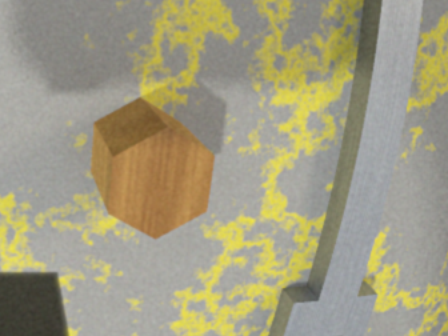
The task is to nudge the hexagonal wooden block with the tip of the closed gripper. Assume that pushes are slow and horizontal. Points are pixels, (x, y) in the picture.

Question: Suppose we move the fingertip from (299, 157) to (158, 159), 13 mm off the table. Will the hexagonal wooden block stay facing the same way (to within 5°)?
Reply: Yes
